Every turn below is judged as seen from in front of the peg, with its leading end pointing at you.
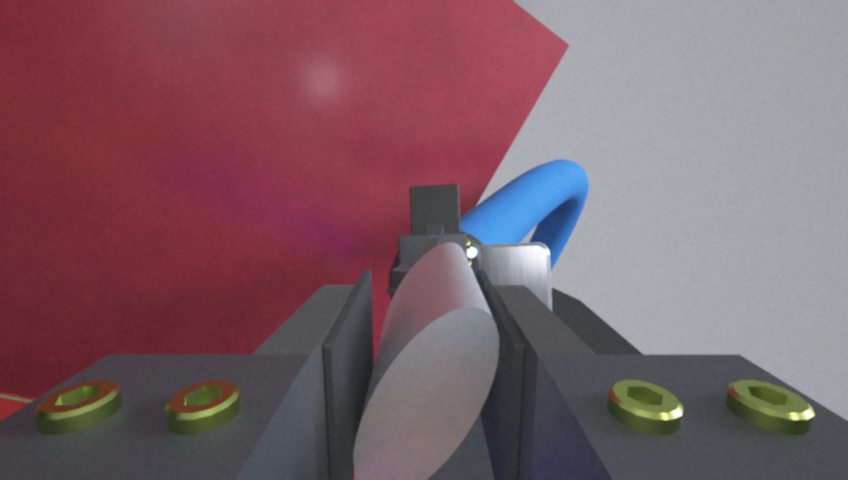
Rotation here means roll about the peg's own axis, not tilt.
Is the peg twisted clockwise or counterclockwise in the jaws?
counterclockwise
